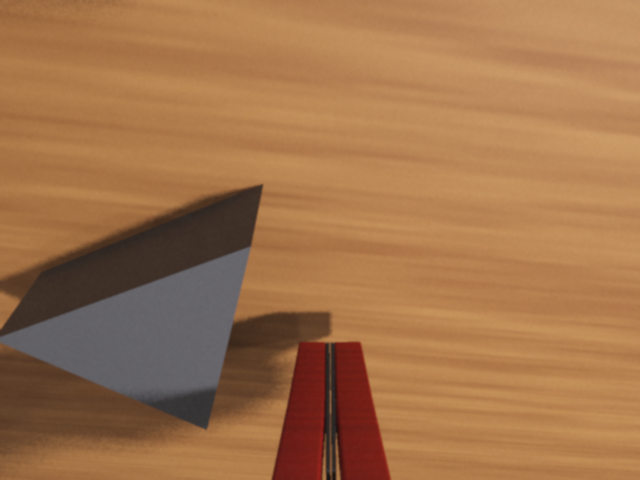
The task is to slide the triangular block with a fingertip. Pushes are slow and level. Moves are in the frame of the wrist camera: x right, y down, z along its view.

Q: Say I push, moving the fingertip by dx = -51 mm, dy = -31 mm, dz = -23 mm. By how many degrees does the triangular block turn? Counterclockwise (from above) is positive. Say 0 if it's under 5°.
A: 49
